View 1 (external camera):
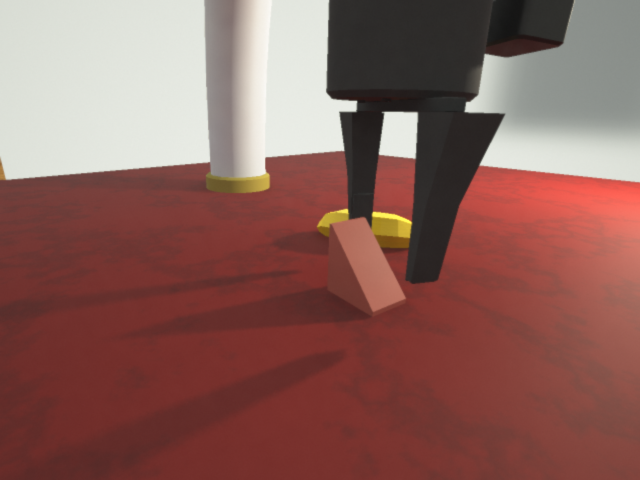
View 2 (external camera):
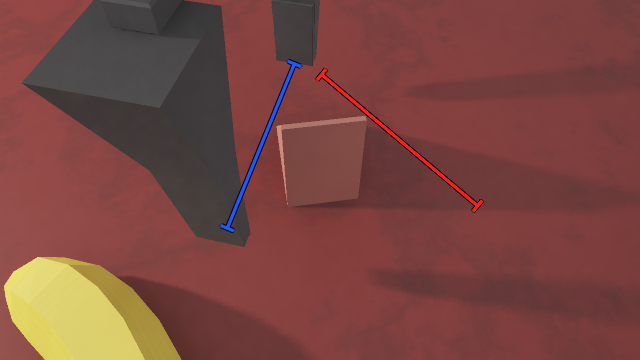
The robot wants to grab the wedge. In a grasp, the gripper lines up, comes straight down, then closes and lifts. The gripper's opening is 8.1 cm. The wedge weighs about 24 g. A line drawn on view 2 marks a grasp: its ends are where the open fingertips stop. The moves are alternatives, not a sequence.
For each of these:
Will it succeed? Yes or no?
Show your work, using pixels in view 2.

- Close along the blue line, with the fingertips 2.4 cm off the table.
Open fingertips: (227, 228) and (294, 63)
Way in: clear.
The fingers overlap it by 1.2 cm from their tips.
They meet a corner or a slope.
That's too steep for friction to hold.
Answer: No

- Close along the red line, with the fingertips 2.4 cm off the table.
Open fingertips: (321, 74) and (477, 205)
Way in: clear.
The fingers overlap it by 0.2 cm from their tips.
They meet a corner or a slope.
That's too steep for friction to hold.
Answer: No
